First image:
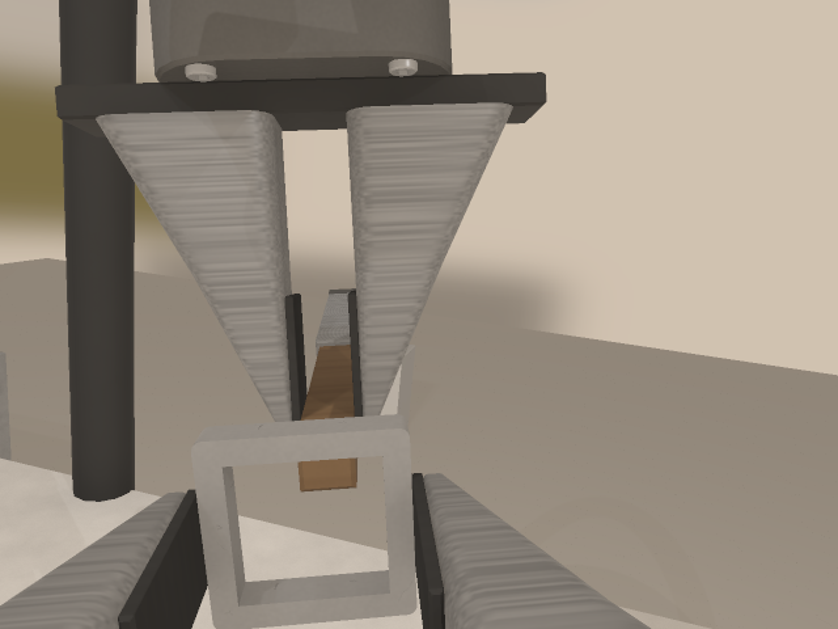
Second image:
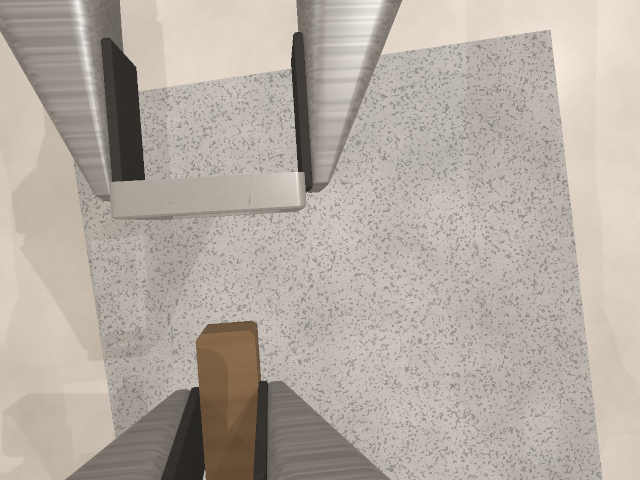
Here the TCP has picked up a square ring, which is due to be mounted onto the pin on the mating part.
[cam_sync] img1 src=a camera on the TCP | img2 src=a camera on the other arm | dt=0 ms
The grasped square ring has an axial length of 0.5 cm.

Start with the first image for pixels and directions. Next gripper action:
It's lined up and straight, so guide it straight on.
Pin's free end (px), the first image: (326,466)
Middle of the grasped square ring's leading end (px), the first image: (312,511)
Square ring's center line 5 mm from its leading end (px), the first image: (309,531)
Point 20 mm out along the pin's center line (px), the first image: (318,529)
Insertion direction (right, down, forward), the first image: [-0.08, -0.22, 0.97]
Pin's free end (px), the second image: (228,327)
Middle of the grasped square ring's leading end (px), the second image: (221,214)
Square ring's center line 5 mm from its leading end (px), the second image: (219,185)
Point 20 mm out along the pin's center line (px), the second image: (220,217)
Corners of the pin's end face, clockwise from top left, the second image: (208,324), (252,320), (249,330), (201,334)
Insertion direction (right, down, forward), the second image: [0.06, 1.00, 0.04]
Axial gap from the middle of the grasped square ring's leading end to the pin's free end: 20 mm
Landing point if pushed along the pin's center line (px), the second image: (229,330)
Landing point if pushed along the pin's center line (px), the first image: (321,450)
